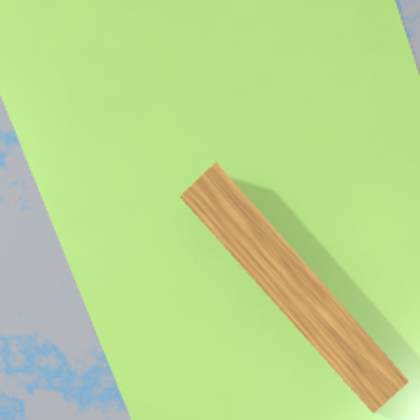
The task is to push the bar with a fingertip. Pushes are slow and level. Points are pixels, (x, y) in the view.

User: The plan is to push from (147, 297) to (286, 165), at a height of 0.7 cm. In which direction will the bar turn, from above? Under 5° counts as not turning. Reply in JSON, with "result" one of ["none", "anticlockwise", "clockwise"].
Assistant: {"result": "clockwise"}
